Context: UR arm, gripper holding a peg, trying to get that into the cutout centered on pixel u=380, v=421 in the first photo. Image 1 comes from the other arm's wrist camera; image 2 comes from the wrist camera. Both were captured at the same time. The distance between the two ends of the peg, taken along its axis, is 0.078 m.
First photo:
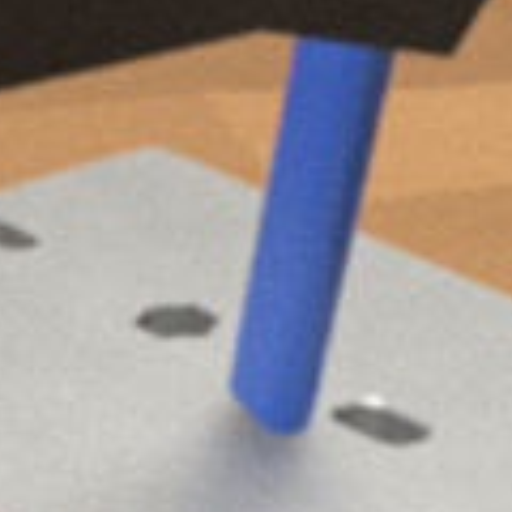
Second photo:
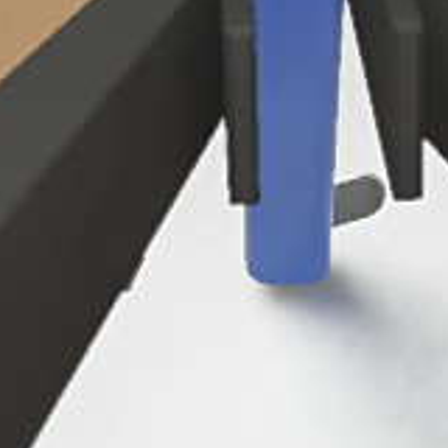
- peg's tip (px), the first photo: (269, 400)
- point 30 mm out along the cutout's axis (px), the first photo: (402, 51)
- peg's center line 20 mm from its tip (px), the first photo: (312, 199)
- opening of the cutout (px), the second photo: (342, 200)
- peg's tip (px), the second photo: (287, 262)
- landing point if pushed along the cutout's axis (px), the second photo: (291, 270)
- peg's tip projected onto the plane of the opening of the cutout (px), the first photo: (269, 416)
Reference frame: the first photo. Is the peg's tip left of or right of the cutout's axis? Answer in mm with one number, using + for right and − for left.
-9
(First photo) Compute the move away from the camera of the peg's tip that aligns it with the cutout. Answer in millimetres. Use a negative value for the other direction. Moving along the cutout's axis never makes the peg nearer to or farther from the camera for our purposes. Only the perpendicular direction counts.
0
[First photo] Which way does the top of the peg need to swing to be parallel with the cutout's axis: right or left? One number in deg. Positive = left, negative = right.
7.6
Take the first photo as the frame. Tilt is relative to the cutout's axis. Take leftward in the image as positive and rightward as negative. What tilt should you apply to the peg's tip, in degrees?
-7.6°
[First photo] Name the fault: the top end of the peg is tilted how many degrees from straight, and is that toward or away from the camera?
16.2 degrees toward the camera
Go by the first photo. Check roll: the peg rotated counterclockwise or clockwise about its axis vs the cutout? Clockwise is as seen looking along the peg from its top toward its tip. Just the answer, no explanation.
clockwise
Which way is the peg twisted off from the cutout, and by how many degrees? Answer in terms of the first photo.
Clockwise, 4.8°
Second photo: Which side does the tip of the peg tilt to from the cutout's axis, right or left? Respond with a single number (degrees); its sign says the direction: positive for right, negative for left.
-15.2
